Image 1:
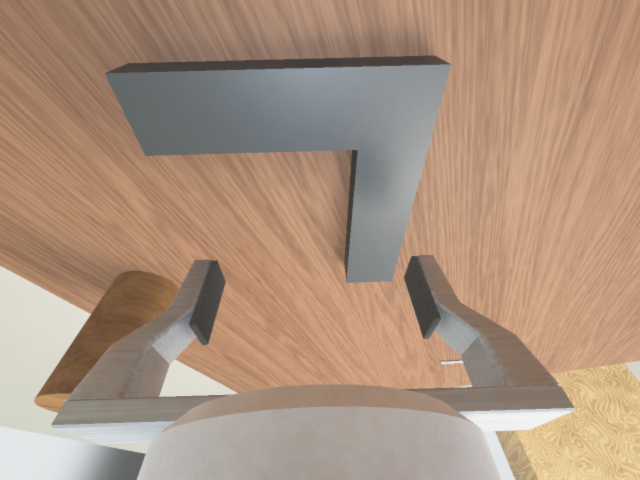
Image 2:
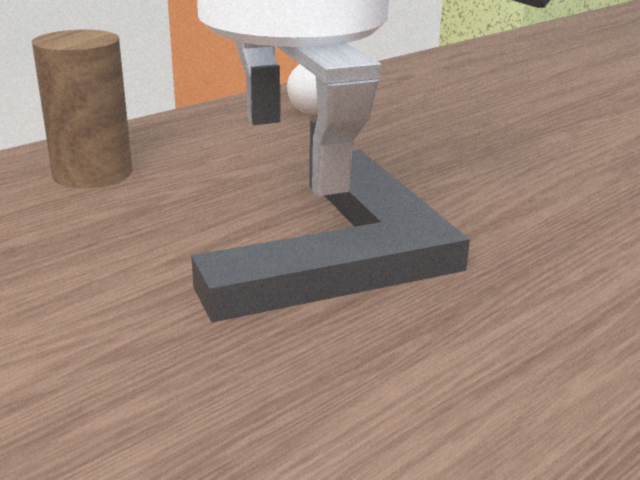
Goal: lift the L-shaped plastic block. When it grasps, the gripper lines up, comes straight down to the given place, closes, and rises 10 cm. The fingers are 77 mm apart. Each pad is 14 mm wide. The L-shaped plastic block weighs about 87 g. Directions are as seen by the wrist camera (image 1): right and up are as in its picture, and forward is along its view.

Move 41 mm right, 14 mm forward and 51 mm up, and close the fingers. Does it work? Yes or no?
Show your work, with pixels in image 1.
Open fingertips: (320, 158) and (484, 156)
Their height above the table: 5 mm
Way in: clear.
The fingers overlap it by 11 mm from their tips.
Width at the pads: 29 mm
Once gripped, the pads press on it head-on.
Weight: about 87 g
Center of mass: (332, 165), 24 mm horizontally from the middle of where it's gripped
The pads can hold that.
Answer: Yes

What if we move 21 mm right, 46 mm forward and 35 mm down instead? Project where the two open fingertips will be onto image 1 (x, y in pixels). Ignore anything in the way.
(287, 321) and (417, 318)
